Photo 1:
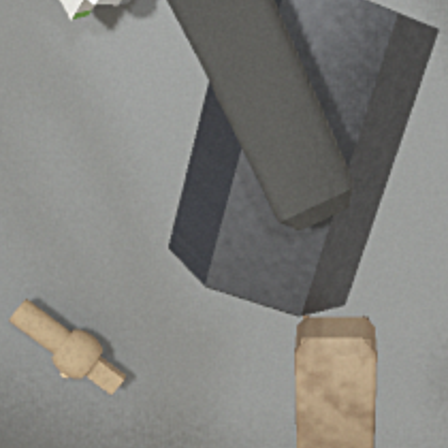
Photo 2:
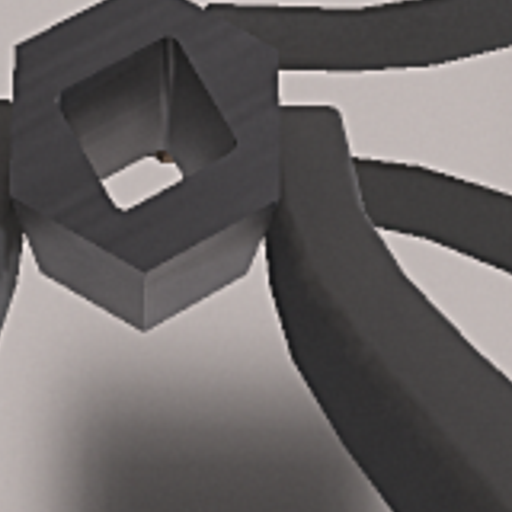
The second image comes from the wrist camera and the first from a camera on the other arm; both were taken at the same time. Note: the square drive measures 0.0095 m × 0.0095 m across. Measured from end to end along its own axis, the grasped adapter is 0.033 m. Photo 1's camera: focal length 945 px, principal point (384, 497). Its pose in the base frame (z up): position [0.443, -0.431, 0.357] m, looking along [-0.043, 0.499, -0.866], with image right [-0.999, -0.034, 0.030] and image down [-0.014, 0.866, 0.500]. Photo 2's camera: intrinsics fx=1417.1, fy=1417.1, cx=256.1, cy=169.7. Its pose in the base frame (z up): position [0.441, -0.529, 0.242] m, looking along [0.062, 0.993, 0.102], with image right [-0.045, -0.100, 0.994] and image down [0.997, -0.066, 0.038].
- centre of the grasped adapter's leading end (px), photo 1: (257, 279)
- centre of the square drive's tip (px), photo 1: (336, 327)
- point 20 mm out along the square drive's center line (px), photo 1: (336, 150)
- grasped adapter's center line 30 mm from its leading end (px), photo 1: (335, 15)
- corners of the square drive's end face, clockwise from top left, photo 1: (303, 314), (368, 314), (370, 341), (301, 340)
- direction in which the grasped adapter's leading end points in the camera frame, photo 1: [-0.33, 0.84, 0.44]
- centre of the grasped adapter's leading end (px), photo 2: (145, 216)
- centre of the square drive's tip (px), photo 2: (208, 115)
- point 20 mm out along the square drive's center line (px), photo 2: (236, 124)
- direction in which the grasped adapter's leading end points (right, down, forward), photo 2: [-0.08, 0.24, 0.97]
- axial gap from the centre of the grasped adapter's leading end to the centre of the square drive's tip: 3.5 mm
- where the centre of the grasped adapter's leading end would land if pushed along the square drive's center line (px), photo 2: (142, 212)
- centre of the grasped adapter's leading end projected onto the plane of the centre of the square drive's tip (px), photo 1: (258, 306)

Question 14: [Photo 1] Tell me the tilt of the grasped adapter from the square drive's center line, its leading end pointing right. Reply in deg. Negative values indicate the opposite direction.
-18

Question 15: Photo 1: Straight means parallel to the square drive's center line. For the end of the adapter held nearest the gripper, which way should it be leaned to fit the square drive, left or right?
left

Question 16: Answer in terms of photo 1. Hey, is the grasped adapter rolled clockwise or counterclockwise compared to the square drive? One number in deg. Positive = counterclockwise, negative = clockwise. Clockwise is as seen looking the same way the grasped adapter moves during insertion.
30

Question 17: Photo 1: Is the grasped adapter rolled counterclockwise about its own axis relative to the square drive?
yes

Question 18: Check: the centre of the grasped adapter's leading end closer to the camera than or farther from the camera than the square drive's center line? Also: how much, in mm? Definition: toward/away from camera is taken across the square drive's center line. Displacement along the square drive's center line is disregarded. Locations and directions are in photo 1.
farther, 6.5 mm

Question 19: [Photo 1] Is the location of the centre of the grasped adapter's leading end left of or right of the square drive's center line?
left

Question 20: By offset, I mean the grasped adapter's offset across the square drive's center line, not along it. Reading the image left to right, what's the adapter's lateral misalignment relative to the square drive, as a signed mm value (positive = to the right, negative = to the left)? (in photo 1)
-9.2 mm

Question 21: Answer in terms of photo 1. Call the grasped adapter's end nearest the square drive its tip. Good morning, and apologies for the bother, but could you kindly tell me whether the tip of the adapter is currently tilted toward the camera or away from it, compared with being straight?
Toward

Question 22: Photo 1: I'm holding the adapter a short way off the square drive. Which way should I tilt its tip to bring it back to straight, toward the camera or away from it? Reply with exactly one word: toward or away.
away

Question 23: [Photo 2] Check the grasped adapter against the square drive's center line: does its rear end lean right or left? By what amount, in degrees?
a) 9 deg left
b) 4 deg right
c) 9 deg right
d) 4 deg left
d

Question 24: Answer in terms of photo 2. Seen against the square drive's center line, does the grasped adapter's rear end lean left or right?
left
